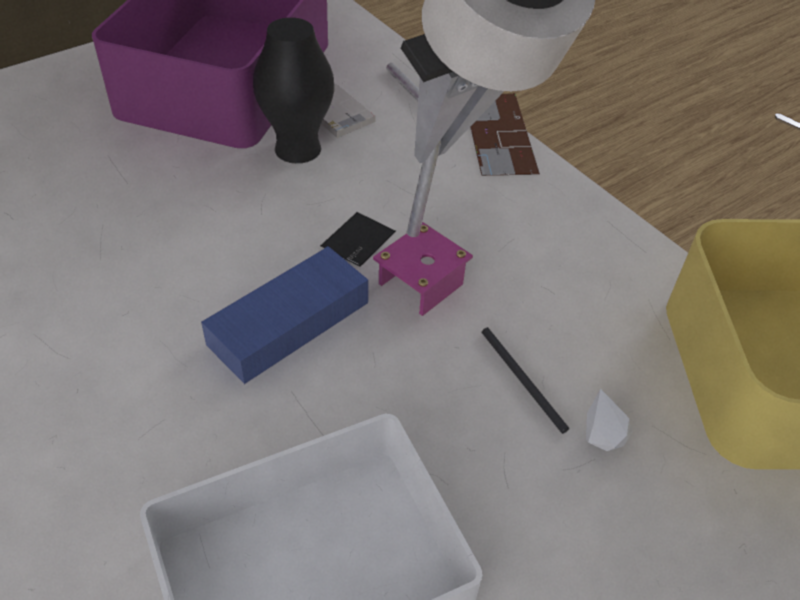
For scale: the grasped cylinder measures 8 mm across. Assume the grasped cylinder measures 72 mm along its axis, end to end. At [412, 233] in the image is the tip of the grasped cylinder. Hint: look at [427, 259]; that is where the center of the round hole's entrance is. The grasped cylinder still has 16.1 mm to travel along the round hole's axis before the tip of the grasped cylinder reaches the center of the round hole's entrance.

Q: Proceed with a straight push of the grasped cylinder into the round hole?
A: Not yet. Tilt the grasped cylinder's top 7.3 degrees left and 6.6 degrees closer to the camera, pivoting on its tip. Move the grasped cylinder 10.7 mm right and 4.9 mm closer to the camera. Then push it straight in.
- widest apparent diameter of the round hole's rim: 14 px
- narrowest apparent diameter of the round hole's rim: 10 px
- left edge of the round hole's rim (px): [420, 258]
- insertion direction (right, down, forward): [-0.04, 0.67, 0.74]
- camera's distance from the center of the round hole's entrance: 51.9 cm
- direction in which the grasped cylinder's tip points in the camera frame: [-0.17, 0.73, 0.66]
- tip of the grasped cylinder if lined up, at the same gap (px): [429, 240]
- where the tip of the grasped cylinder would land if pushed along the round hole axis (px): [411, 252]
